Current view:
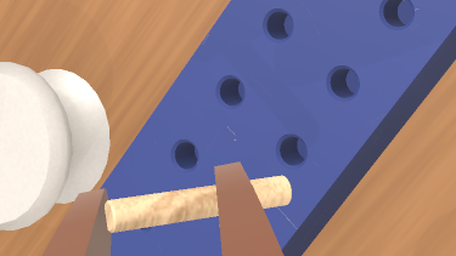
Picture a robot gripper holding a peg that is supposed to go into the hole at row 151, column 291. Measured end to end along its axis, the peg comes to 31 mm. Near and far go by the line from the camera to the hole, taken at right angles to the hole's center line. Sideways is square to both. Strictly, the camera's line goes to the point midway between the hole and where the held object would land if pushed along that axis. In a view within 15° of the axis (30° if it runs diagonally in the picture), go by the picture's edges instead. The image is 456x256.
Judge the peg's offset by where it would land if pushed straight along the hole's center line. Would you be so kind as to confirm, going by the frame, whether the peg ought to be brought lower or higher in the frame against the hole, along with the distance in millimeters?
Higher, 5.6 mm
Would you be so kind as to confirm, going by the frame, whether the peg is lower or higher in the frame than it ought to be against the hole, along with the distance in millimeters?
Lower, 5.6 mm
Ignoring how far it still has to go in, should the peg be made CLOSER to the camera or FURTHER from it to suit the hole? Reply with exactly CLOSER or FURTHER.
FURTHER
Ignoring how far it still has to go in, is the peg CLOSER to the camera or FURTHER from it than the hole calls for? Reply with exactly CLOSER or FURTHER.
CLOSER
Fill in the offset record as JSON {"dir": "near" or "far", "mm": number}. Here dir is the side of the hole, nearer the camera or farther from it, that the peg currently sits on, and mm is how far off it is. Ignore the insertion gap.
{"dir": "near", "mm": 2.0}
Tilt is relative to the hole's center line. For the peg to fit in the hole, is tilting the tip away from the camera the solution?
Yes
